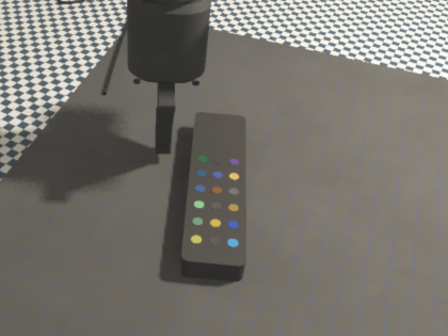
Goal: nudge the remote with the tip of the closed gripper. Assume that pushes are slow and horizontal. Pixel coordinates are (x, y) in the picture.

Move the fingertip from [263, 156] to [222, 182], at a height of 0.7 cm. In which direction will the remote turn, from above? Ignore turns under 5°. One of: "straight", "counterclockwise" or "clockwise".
counterclockwise
